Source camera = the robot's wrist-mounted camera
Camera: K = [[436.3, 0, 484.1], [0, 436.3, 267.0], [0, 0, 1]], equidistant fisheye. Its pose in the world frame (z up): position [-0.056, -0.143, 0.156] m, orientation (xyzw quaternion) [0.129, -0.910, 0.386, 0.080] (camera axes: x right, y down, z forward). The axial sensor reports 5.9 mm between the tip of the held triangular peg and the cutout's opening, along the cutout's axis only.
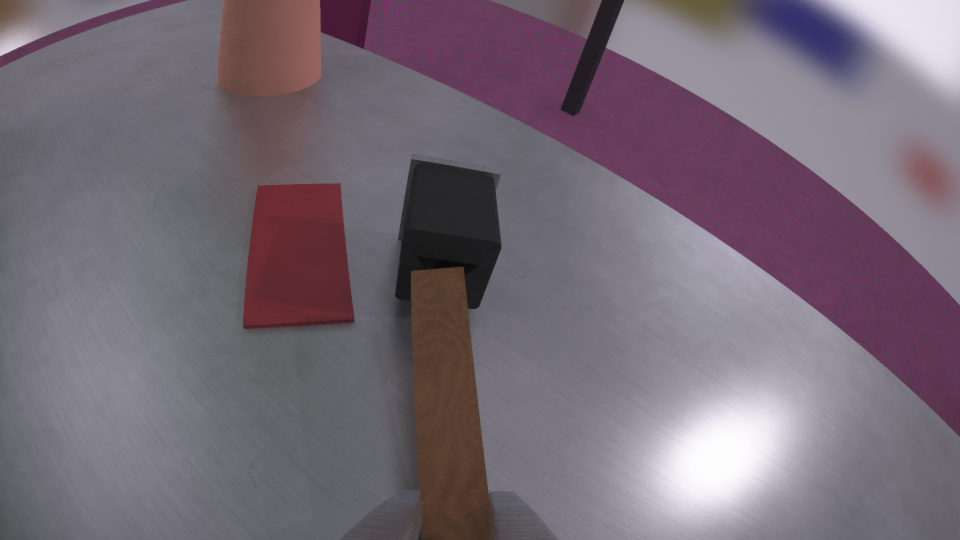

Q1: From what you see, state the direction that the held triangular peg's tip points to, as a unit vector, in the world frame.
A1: [0.32, -0.94, 0.11]
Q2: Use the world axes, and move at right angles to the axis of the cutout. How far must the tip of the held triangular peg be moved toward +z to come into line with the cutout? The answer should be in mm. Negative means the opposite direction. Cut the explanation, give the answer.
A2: -2.9
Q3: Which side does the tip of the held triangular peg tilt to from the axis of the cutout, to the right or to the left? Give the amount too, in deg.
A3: 4° left
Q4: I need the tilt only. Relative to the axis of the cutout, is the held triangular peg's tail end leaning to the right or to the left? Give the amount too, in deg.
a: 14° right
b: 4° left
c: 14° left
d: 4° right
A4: d
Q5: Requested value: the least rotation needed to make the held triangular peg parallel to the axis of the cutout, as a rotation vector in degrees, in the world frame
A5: [6, 1, -6]
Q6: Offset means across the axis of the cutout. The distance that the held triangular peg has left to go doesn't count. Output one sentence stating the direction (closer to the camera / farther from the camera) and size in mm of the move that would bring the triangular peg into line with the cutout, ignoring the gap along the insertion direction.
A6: Move it 3.3 mm farther from the camera.
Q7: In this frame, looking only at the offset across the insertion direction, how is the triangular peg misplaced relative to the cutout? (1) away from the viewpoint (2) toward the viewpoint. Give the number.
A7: 2
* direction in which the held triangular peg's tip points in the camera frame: [-0.11, -0.80, 0.59]
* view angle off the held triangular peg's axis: 54°
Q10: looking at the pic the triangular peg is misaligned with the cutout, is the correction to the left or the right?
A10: to the right
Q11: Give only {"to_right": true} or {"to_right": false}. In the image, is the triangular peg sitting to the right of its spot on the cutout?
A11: {"to_right": false}
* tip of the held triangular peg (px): (438, 277)
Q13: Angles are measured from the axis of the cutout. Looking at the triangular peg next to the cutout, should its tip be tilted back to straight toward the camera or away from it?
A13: Its tip should be tilted back away from the camera.
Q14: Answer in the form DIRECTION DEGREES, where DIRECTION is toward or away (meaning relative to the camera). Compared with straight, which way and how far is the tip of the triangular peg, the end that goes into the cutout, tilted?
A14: toward 7
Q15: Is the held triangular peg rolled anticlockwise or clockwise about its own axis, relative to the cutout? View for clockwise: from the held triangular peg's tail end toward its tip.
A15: anticlockwise
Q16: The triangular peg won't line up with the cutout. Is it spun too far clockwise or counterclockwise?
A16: It's spun 14° too far counterclockwise.
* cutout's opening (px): (445, 272)
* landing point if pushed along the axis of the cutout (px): (438, 267)
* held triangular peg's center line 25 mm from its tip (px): (441, 333)
